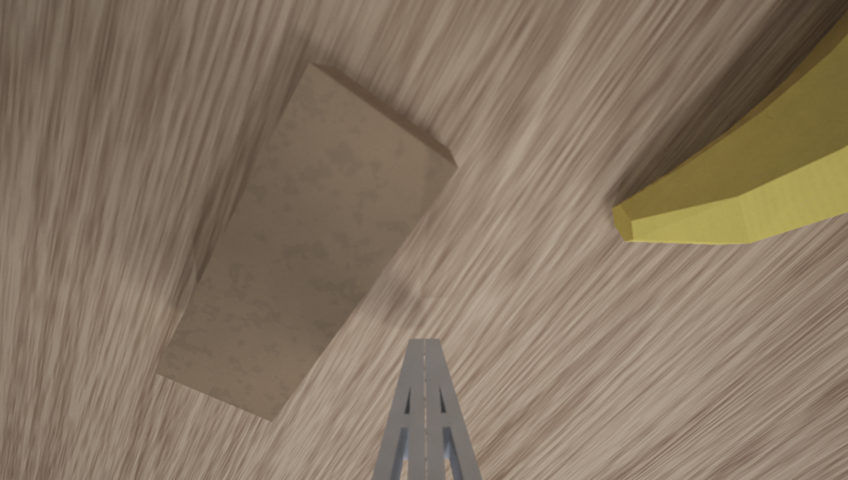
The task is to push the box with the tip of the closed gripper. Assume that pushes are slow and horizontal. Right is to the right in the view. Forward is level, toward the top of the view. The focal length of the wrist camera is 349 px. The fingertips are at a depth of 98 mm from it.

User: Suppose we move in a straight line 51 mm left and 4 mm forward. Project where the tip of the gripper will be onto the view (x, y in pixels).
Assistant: (237, 338)

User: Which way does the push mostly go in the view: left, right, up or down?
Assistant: left

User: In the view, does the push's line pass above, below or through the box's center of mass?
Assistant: Below it

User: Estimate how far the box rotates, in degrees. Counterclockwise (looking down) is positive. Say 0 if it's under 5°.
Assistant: -28
